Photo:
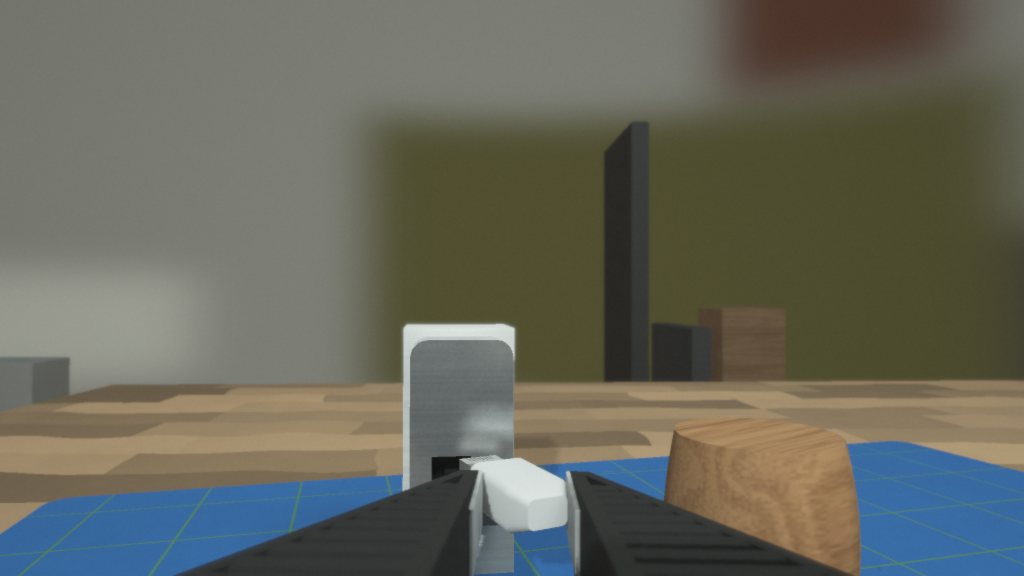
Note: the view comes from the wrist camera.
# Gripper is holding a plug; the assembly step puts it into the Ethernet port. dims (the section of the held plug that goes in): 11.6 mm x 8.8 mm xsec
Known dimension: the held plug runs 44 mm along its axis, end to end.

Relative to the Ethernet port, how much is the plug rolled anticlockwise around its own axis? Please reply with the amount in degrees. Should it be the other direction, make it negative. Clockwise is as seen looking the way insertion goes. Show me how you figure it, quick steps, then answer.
Across its tip, its midline runs from (477, 482) to (477, 453)
Matched to the Ethernet port, that would run from (477, 482) to (477, 453)
So it's rolled about 0°
Final answer: 0
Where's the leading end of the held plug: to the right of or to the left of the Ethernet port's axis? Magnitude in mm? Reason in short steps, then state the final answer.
Tip at (477, 467), Ethernet port at (451, 467)
Gap along the axis ≈ 4.0 mm
Pushed straight in, it lands at (476, 464)
Its miss has a component of 25.3 px to the right
Scale that way ≈ 3.28 px/mm
Offset = 25.3 / 3.28 = 7.7 mm
Final answer: Right, 7.7 mm
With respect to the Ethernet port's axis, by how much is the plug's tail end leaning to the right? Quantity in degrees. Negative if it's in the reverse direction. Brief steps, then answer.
Tip at (477, 467)
30 mm back along its center line: (521, 496)
If it were straight, that would be at (486, 500)
The difference has a component of 35.9 px to the right
At about 3.93 px/mm, that's 35.9 / 3.93 = 9.1 mm
Its tail end leans asin(9.1 / 30) = 18° that way, so its tip points to the left
Final answer: 18
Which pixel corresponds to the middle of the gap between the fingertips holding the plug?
(524, 498)
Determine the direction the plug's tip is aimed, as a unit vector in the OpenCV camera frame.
[-0.42, 0.03, 0.91]
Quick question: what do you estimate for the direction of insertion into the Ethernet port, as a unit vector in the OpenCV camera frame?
[-0.12, 0.02, 0.99]
